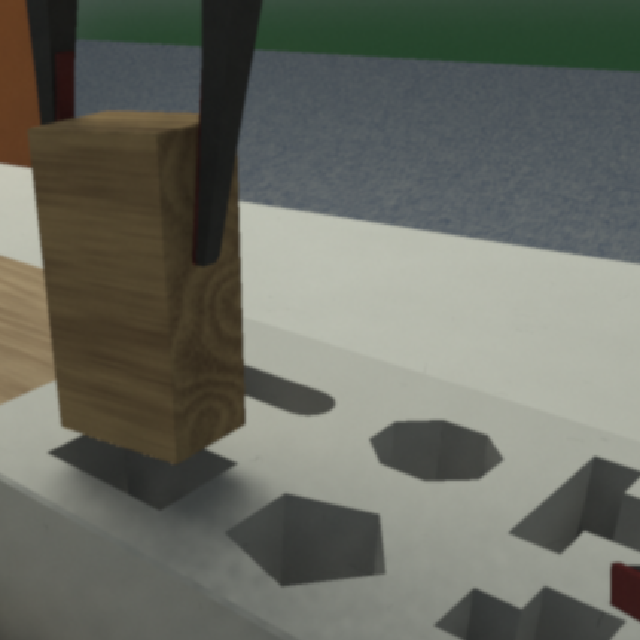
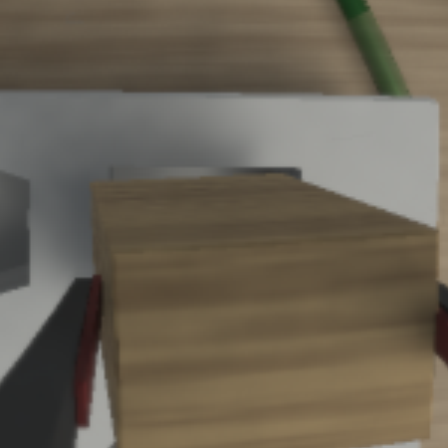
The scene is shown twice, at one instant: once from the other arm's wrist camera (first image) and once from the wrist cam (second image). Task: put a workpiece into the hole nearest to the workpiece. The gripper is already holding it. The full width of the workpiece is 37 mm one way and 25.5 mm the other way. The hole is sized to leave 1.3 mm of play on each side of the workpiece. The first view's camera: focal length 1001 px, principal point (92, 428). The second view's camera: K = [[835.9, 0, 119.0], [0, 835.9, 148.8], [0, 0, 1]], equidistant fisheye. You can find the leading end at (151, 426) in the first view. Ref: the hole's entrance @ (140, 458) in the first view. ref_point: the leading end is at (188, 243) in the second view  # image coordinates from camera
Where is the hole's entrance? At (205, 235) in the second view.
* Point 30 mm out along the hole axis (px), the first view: (137, 348)
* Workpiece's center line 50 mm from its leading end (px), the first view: (136, 222)
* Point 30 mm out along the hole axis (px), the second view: (220, 259)
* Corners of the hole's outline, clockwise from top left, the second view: (109, 166), (301, 168), (297, 301), (108, 301)
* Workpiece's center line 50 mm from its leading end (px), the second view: (243, 307)
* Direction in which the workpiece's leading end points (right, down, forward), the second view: [-0.07, -0.06, 1.00]
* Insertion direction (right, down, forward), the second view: [0.02, -0.03, 1.00]
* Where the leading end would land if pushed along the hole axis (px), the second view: (185, 235)
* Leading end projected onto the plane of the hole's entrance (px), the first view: (152, 463)

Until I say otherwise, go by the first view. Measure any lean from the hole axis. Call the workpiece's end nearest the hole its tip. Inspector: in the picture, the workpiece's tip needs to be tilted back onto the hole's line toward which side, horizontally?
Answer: Left

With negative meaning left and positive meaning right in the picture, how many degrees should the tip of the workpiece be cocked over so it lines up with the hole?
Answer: -2°

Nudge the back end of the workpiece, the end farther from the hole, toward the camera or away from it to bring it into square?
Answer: Toward the camera

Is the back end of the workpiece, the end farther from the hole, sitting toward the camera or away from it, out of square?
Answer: Away from it

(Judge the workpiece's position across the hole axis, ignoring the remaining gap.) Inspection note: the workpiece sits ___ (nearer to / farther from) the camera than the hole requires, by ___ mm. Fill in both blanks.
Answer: Nearer to, 2.8 mm

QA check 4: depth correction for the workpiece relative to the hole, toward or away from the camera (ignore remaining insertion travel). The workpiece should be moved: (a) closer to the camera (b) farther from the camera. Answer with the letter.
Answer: b

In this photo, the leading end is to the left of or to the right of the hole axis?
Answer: Right

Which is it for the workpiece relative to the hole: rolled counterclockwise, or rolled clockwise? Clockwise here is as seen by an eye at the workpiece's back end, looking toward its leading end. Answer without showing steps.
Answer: Counterclockwise

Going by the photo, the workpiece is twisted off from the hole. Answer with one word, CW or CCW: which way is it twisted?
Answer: CCW
